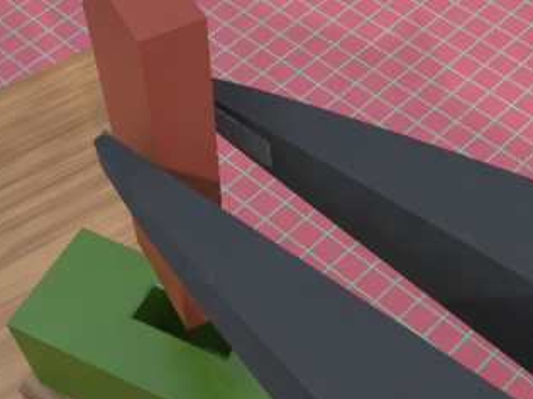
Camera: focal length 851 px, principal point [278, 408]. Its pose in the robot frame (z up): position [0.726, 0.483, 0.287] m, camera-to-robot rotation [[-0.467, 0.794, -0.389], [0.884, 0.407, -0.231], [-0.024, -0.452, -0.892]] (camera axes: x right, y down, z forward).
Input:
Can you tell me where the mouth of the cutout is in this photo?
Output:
[188, 320]
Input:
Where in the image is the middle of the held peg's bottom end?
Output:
[182, 275]
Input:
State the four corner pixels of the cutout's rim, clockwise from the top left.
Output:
[153, 283], [246, 324], [225, 358], [131, 315]
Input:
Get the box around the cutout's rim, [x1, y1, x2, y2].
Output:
[131, 283, 246, 358]
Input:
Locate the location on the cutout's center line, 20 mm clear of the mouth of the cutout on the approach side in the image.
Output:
[180, 285]
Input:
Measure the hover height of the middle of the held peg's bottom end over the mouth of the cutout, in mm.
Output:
28 mm
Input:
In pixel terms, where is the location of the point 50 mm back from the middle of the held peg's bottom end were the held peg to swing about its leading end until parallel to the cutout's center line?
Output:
[157, 157]
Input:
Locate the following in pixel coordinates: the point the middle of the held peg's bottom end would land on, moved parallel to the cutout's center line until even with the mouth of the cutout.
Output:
[193, 326]
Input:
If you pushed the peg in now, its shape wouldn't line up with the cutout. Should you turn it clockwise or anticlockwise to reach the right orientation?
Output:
Turn it anticlockwise.
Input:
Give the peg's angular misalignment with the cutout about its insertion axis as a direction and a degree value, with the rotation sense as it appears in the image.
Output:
clockwise 34 deg
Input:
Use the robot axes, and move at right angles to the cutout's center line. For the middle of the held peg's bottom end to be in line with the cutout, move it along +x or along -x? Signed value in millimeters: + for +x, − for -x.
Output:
-1
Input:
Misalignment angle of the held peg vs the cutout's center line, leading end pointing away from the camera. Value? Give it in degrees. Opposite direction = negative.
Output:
1
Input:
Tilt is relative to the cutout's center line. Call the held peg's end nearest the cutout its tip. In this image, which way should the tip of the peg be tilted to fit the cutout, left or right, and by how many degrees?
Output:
Right, 2 degrees
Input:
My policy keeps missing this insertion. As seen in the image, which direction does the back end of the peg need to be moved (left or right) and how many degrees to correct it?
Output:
Left, 2 degrees
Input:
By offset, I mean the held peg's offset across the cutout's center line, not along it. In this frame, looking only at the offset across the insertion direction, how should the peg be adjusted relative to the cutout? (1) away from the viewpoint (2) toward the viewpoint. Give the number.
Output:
1
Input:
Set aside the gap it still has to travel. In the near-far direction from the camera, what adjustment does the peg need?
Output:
Move it farther from the camera.
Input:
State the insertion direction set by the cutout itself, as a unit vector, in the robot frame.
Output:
[0.00, 0.00, -1.00]
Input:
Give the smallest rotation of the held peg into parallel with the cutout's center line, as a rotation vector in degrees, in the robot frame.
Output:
[2, 0, 0]
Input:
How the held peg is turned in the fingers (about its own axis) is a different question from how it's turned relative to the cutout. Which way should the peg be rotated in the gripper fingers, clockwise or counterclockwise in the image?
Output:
Counterclockwise
